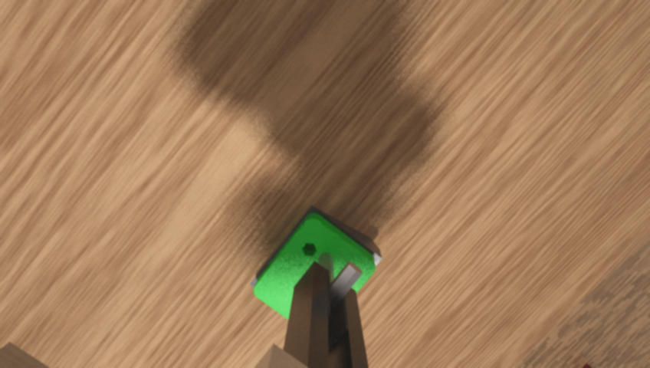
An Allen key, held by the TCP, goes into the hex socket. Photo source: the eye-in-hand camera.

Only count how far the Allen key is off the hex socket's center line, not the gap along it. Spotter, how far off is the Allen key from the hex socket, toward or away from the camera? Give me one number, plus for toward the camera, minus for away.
-1 mm
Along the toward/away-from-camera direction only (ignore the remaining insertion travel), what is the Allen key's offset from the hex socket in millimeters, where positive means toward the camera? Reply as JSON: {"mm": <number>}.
{"mm": -1}
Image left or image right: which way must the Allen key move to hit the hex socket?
Image left
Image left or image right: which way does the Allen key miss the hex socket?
Image right
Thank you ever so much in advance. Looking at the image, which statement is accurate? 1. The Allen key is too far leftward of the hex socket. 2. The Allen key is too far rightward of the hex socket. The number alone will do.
2
